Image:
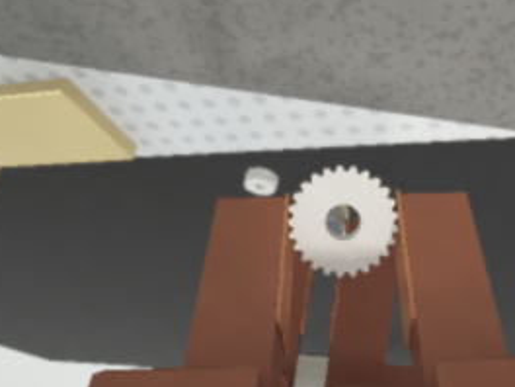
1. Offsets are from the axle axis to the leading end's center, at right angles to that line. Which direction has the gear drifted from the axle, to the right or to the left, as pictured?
It has drifted to the right.
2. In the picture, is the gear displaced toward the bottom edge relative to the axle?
No
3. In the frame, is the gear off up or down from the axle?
up
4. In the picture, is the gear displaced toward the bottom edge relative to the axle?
No
